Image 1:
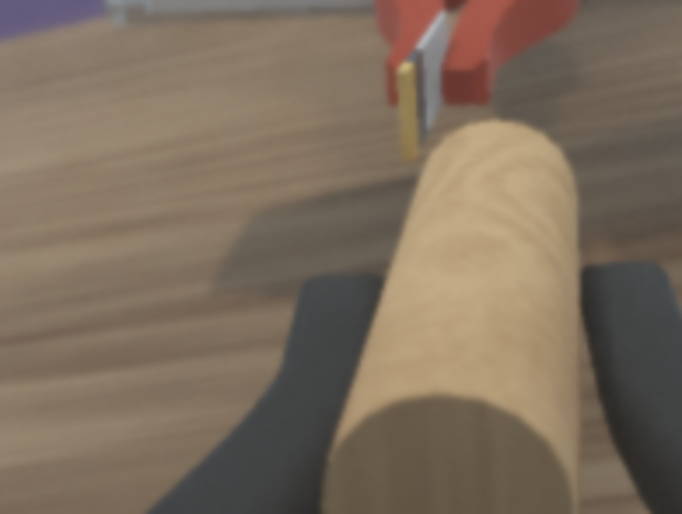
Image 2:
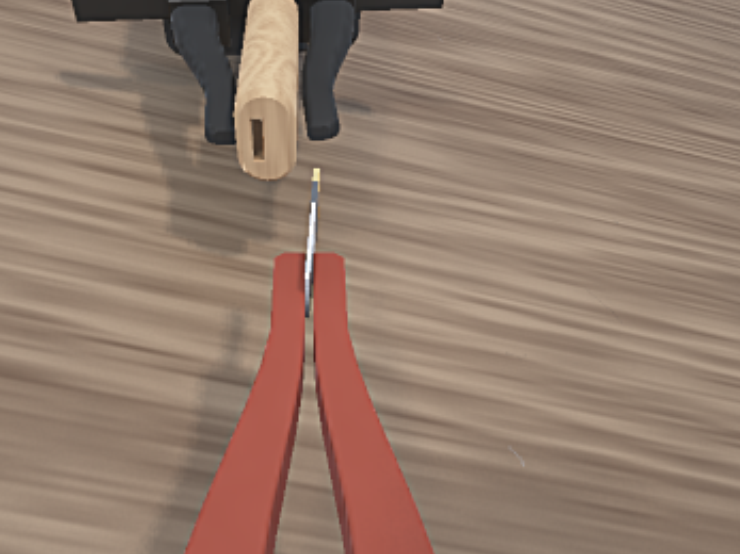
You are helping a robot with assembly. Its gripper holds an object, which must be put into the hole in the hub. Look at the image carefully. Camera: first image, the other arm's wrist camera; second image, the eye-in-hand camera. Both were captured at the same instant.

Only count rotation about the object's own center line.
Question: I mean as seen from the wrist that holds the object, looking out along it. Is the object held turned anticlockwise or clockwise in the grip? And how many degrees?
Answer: 0°
